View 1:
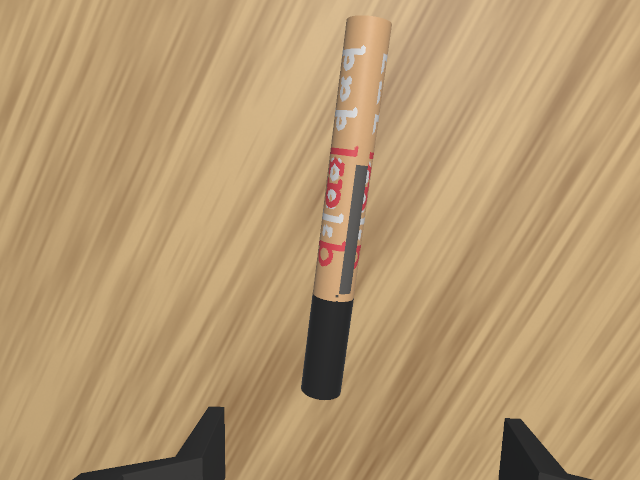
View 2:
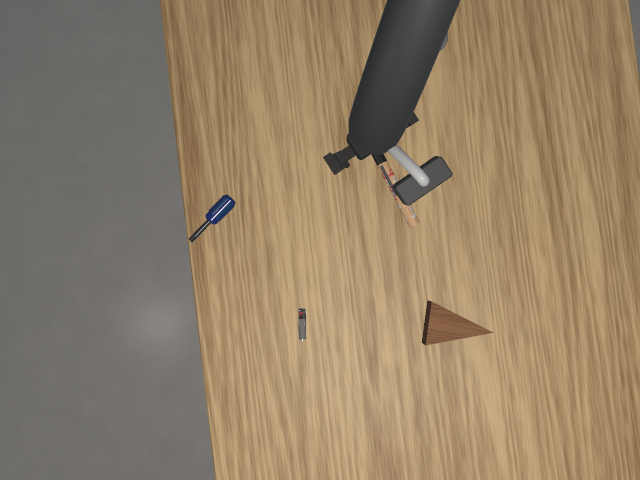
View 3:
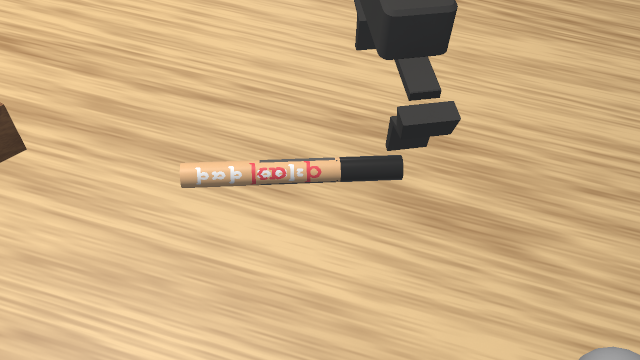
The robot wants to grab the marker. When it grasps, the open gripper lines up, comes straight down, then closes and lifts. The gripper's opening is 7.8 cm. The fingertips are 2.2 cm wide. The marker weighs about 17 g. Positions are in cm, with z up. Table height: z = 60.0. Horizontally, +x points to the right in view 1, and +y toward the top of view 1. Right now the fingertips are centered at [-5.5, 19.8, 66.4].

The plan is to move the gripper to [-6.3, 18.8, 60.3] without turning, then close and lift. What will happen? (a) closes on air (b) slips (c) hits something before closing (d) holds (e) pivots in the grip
d

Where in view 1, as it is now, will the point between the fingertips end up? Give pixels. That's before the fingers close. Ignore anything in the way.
[334, 380]

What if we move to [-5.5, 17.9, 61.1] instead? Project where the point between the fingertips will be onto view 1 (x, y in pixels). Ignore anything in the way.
[353, 411]

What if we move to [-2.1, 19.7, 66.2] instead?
[480, 451]

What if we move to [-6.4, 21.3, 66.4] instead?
[332, 401]

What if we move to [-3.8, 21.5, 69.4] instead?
[452, 467]

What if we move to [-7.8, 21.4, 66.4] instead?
[280, 396]
